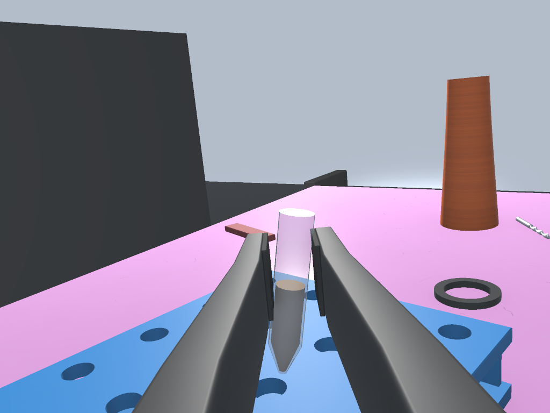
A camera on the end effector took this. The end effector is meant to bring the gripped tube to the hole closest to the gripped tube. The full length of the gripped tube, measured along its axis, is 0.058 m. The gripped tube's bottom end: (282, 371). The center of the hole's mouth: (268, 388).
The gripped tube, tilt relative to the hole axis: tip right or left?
Left

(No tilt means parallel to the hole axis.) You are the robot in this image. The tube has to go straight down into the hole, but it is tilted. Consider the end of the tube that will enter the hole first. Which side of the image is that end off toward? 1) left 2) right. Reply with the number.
1

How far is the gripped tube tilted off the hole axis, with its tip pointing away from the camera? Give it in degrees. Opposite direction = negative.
0

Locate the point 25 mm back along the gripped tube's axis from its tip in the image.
(288, 306)

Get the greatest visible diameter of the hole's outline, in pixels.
36 px

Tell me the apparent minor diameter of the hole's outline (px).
21 px

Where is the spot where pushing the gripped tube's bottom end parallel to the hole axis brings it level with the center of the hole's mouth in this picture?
(283, 386)
